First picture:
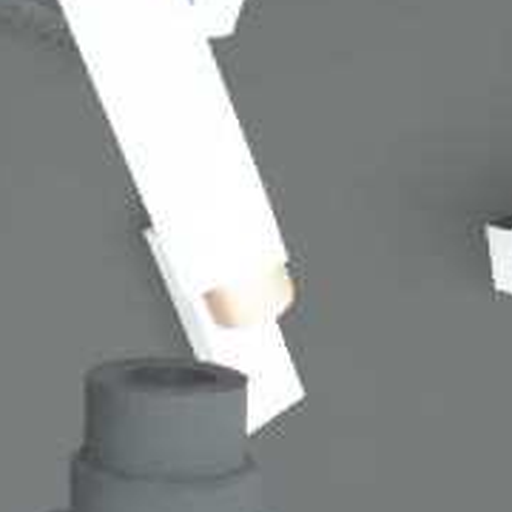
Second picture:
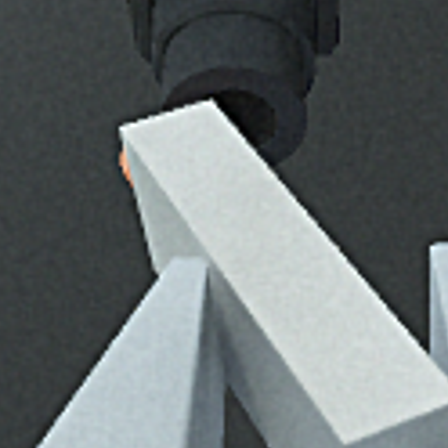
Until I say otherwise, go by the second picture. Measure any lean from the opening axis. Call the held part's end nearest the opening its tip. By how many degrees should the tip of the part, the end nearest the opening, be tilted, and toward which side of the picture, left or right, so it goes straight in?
21° to the right
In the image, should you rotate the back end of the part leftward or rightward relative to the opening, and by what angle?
Leftward, 21°
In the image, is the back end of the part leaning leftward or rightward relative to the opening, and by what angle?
Rightward, 21°
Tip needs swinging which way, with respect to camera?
Toward the camera.
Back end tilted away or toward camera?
toward
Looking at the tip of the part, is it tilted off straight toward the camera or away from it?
Away
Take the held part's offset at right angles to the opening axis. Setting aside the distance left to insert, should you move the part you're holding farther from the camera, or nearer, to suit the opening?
Farther
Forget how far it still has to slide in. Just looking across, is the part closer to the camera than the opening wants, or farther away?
closer
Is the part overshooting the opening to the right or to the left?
left
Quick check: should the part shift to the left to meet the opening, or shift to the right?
It should shift to the right.
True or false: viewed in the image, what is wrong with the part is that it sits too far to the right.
False
